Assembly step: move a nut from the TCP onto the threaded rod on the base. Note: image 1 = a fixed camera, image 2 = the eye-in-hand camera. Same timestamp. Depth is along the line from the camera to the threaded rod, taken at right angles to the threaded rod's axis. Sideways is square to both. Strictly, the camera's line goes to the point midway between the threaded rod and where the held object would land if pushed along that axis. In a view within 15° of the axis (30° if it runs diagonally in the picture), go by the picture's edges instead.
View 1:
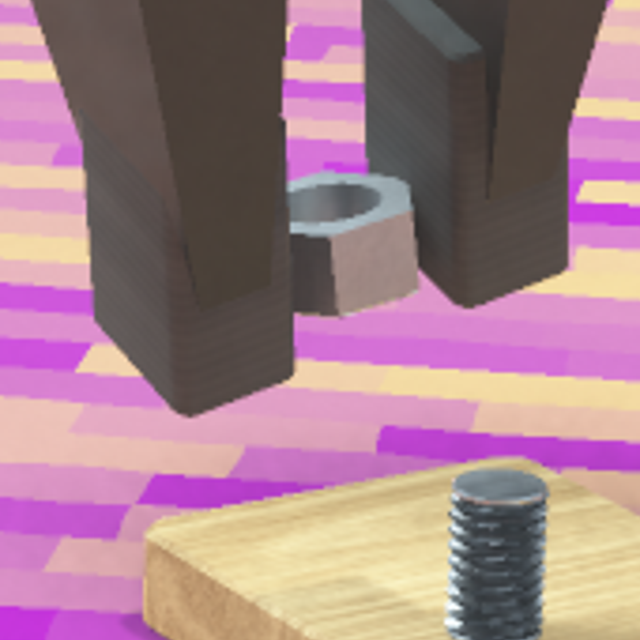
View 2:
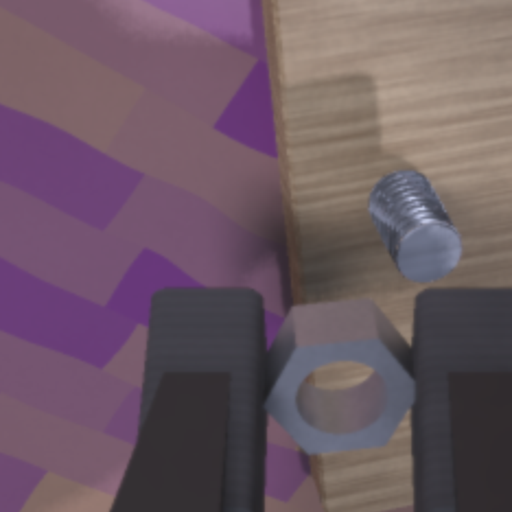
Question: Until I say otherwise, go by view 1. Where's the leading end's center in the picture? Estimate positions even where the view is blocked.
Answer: (335, 286)
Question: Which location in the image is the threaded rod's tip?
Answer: (499, 483)
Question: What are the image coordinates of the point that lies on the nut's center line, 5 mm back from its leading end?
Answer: (328, 225)
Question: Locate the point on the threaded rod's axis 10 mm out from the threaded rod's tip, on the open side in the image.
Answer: (504, 361)
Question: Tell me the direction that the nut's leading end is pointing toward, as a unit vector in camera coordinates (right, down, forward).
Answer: [0.10, 0.96, 0.25]
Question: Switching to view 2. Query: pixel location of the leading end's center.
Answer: (336, 354)
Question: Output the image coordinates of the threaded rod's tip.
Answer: (429, 254)
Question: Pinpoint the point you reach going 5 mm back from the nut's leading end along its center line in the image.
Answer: (340, 386)
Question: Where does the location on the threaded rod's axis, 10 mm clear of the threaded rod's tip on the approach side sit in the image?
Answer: (456, 305)
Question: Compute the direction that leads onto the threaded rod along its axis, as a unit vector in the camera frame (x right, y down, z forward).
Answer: [-0.23, -0.61, 0.76]
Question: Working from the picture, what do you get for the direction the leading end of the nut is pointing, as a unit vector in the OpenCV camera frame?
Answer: [-0.08, -0.62, 0.78]
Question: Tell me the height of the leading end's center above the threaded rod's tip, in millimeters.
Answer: 17.5
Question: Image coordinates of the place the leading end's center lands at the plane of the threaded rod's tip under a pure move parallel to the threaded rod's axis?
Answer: (299, 259)
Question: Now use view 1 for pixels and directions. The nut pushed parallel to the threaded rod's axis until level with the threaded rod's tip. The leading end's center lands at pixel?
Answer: (328, 503)
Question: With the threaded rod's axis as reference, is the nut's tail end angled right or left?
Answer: left
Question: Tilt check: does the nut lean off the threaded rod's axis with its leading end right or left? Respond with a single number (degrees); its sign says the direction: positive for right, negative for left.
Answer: 7.3
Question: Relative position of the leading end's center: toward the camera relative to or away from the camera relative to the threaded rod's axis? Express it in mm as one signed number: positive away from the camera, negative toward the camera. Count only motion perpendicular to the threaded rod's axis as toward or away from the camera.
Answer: -5.9
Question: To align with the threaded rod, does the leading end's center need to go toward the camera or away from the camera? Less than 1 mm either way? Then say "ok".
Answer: away
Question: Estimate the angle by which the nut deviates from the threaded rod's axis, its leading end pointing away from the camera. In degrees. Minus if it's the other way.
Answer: 4.0
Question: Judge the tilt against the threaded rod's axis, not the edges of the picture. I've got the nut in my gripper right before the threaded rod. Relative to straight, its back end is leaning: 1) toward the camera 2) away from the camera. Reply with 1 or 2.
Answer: 1
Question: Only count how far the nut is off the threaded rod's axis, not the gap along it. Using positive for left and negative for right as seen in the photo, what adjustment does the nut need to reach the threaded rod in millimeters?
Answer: -13.3 mm
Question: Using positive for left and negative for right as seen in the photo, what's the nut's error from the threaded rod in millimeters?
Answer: +13.3 mm
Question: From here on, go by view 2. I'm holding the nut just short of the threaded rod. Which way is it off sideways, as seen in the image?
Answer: Left.
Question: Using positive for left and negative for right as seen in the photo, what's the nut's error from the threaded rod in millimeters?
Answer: +13.0 mm
